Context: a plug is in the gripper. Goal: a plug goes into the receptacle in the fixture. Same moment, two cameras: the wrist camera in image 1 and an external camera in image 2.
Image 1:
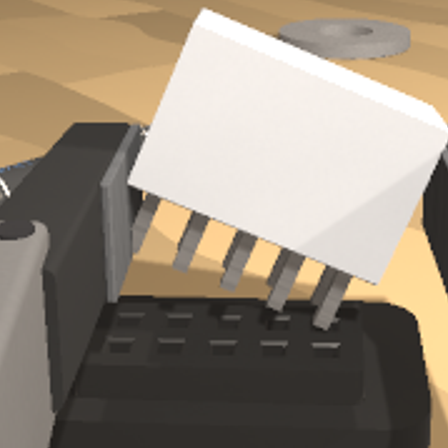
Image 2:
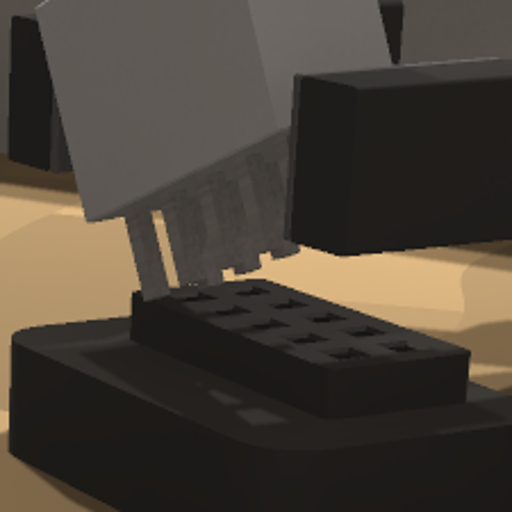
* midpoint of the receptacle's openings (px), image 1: (224, 334)
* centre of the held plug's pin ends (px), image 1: (228, 276)
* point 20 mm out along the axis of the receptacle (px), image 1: (222, 216)
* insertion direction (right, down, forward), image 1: [0.00, 0.96, 0.27]
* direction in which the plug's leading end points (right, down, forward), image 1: [-0.40, 0.90, 0.18]
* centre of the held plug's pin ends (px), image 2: (258, 261)
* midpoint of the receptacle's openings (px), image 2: (293, 320)
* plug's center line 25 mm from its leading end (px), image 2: (208, 48)
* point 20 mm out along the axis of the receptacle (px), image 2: (305, 147)
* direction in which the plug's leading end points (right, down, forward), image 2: [0.24, 0.97, 0.06]
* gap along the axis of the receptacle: 0.7 cm
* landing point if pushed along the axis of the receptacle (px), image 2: (254, 324)
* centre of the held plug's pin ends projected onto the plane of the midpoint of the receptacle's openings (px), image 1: (228, 317)

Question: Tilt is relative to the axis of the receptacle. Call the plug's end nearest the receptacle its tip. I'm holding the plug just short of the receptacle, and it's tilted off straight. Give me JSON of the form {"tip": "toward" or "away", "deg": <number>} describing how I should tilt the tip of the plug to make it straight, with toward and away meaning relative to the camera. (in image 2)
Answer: {"tip": "away", "deg": 17}

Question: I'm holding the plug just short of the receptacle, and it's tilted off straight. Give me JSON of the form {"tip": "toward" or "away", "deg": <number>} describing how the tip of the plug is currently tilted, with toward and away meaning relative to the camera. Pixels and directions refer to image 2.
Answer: {"tip": "toward", "deg": 17}

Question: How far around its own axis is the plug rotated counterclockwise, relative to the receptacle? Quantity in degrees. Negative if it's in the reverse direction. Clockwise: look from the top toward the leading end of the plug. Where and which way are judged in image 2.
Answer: 3

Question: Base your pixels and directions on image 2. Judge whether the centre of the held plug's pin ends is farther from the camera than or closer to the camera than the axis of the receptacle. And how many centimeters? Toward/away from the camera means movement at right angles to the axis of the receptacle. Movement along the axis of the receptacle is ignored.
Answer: closer, 0.3 cm

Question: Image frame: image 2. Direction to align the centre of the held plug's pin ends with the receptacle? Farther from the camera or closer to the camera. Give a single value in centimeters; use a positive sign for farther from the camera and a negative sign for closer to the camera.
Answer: 0.3

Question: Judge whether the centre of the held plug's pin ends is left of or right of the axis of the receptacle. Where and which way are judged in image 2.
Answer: left

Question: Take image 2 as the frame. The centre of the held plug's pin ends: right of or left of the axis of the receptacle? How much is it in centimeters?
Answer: left, 0.5 cm

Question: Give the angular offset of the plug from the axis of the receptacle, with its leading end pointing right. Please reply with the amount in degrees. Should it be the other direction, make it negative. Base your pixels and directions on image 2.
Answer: 17

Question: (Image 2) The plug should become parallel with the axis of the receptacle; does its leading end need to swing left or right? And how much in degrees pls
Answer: left, 17°
